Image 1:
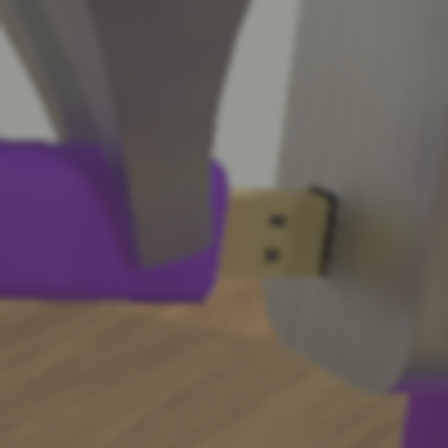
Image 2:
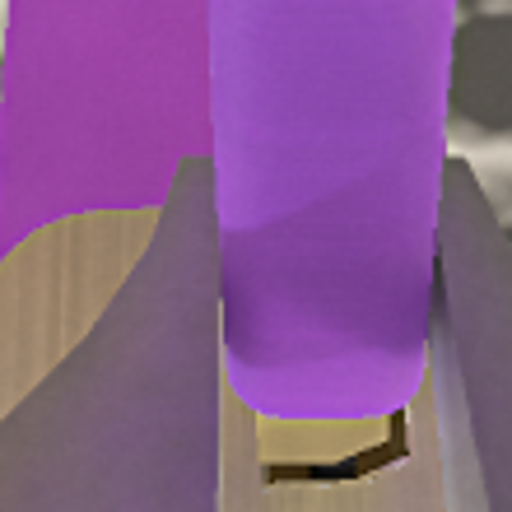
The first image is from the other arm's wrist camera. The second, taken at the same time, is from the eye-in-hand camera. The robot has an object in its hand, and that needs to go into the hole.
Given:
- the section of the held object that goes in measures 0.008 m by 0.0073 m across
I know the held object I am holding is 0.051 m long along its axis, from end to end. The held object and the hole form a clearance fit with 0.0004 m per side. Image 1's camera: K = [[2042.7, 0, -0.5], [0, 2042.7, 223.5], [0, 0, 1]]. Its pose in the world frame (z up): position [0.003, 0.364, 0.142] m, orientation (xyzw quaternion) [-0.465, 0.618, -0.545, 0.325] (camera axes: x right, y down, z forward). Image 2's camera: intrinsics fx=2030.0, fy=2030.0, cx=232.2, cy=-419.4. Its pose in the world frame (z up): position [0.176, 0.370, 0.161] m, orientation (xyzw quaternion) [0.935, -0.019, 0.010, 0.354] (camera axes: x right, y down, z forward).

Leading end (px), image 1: (307, 230)
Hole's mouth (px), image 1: (313, 228)
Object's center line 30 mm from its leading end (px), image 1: (33, 219)
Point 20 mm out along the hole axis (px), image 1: (134, 222)
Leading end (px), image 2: (321, 394)
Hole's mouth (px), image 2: (334, 405)
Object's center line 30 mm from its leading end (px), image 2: (325, 94)
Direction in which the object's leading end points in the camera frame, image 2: [0.02, 0.74, 0.67]
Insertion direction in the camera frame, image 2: [0.01, 0.75, 0.66]
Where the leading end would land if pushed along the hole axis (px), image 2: (320, 404)
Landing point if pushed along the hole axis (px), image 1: (316, 231)
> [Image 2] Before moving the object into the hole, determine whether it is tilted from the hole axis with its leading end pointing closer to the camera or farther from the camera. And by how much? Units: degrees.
Farther, 0.7°
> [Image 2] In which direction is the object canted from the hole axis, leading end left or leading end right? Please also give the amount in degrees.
Right, 0.7°
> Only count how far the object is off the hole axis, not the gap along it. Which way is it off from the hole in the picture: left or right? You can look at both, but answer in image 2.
Left
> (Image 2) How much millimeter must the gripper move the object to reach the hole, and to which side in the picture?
0.8 mm to the right
